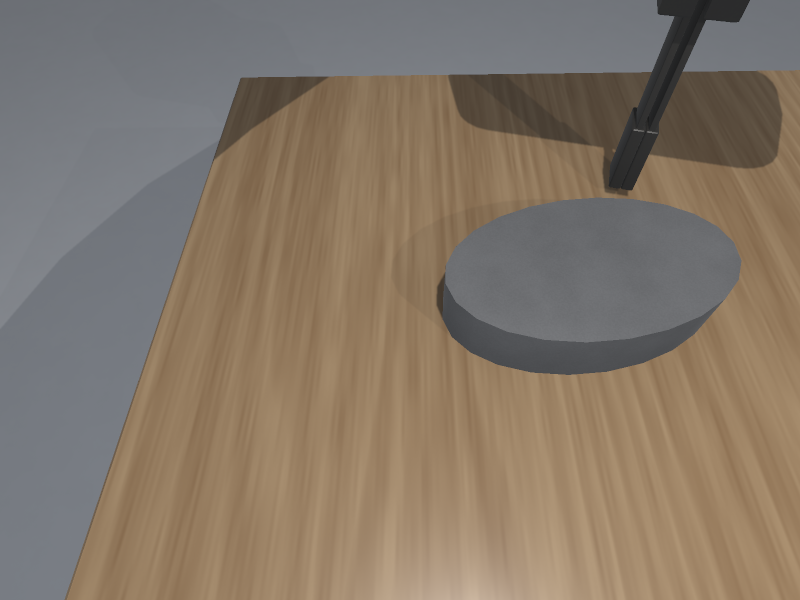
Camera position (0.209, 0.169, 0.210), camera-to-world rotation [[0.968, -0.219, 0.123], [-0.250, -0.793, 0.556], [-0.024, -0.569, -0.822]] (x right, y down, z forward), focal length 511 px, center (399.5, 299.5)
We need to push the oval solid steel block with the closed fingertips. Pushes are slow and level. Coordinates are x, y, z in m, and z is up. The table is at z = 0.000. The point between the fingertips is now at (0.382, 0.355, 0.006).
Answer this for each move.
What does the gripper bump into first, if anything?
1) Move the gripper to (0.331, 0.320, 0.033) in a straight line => The oval solid steel block
